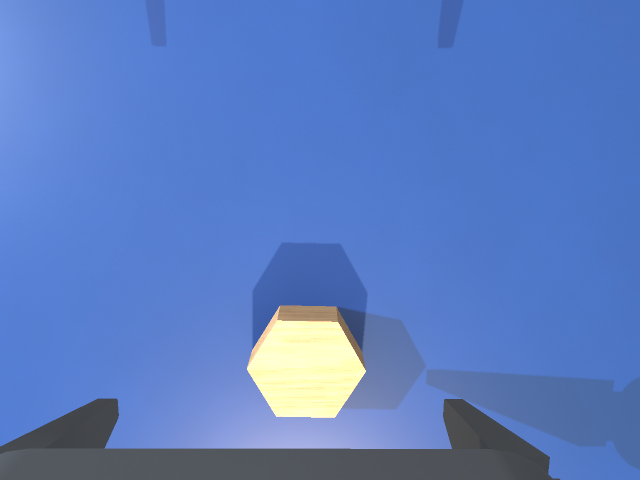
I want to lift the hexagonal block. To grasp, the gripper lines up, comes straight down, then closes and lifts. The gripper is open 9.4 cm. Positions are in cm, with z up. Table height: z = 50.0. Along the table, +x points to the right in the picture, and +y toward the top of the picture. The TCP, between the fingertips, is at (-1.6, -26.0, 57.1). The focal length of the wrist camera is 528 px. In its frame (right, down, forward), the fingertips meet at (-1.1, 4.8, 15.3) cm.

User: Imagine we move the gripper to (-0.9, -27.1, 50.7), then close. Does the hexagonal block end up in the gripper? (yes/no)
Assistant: yes

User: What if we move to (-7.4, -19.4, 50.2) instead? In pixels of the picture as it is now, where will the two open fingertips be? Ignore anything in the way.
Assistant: (19, 160) and (261, 161)

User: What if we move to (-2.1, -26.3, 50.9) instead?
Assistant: (163, 333) and (396, 334)

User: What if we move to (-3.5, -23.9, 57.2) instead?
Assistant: (42, 338) and (380, 339)

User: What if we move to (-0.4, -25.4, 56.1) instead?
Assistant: (166, 371) and (476, 372)
